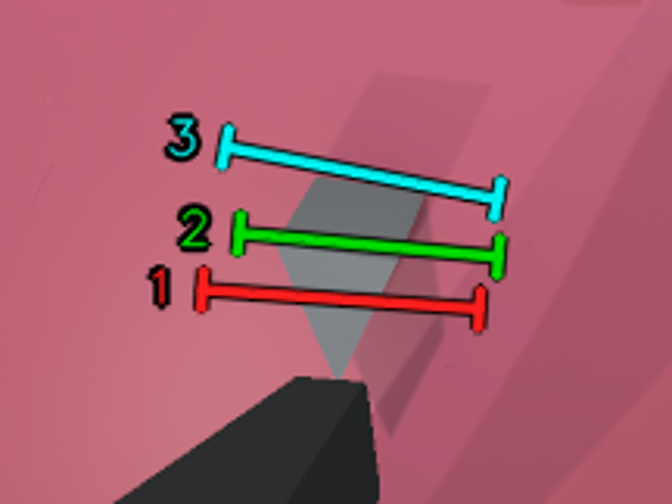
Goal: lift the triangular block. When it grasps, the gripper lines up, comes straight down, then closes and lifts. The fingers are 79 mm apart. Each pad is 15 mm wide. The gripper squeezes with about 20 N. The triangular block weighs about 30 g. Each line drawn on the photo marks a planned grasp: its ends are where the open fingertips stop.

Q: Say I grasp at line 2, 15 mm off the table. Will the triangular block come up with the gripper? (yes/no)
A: yes
